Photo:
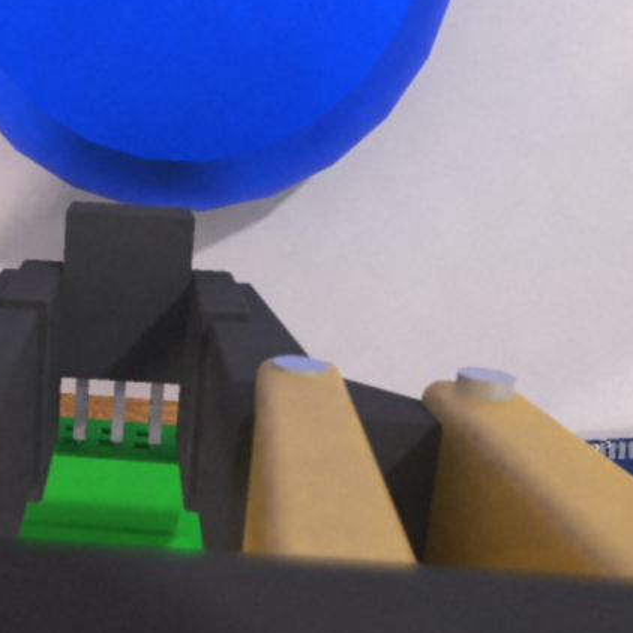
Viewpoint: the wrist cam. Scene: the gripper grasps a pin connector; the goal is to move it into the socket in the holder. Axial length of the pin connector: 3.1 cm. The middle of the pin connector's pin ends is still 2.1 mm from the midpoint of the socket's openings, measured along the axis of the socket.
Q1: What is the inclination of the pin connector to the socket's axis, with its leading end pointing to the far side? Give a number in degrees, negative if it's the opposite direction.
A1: 0
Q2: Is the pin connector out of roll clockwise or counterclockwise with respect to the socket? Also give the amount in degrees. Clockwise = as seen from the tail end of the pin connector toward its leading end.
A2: Counterclockwise, 2°
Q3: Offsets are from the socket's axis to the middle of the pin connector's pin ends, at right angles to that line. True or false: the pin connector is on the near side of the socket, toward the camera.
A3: True
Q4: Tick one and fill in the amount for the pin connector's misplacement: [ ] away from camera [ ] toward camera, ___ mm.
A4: Toward camera, 4.5 mm
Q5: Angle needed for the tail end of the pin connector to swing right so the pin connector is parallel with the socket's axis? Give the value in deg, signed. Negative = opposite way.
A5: 0
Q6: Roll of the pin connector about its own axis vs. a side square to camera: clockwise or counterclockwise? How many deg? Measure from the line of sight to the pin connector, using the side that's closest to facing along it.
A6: 0°
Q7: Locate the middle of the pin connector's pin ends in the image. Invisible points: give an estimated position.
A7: x=117, y=433
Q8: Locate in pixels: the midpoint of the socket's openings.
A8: x=107, y=436
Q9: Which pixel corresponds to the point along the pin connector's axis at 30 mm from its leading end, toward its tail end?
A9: x=130, y=215
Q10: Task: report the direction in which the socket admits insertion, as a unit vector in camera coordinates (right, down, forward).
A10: [-0.06, 0.97, 0.22]
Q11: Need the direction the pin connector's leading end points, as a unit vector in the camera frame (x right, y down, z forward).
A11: [-0.06, 0.97, 0.22]
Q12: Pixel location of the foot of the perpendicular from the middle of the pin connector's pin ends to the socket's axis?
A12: x=108, y=422
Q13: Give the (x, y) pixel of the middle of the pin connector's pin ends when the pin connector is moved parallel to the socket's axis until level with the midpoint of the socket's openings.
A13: x=116, y=448
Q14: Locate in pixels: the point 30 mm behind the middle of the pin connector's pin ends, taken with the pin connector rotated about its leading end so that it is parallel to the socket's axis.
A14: x=130, y=215
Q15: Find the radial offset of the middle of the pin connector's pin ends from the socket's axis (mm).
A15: 4.7 mm
